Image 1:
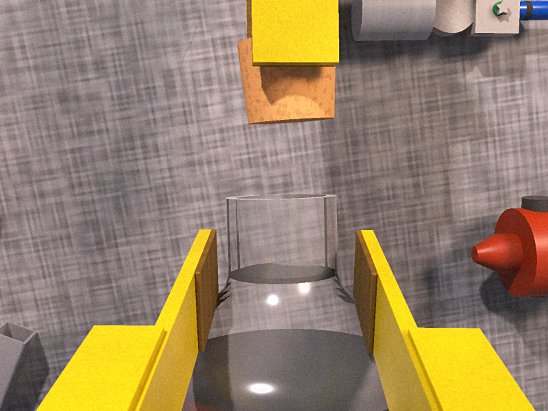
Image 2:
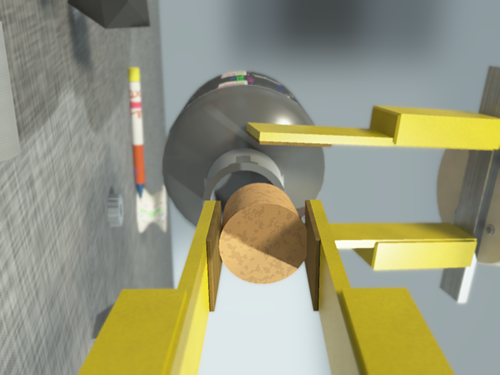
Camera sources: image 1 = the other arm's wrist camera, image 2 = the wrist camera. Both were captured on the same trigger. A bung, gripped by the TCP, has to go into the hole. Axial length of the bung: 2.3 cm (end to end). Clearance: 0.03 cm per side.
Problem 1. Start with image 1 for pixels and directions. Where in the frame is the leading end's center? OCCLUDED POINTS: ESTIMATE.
(291, 121)

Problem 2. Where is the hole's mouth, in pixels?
(280, 196)

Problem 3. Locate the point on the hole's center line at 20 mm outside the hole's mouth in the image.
(279, 130)

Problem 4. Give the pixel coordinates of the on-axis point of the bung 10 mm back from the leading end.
(289, 86)

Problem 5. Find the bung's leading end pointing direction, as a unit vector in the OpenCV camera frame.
[0.07, 0.99, 0.12]

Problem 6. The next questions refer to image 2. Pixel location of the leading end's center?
(258, 216)

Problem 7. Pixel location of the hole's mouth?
(244, 203)

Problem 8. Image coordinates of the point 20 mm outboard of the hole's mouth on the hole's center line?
(245, 221)

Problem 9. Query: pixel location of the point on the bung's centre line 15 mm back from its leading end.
(262, 234)

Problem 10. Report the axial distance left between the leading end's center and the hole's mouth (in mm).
22

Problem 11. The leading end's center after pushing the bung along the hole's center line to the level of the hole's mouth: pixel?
(256, 195)

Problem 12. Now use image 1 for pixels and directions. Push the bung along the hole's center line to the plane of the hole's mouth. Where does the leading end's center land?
(293, 196)

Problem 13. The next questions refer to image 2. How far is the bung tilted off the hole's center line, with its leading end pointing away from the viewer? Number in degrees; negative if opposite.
-3

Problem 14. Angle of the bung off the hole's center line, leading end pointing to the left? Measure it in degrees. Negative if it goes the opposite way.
2

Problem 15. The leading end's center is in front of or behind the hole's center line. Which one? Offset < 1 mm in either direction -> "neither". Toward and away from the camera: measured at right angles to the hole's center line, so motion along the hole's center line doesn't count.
In front
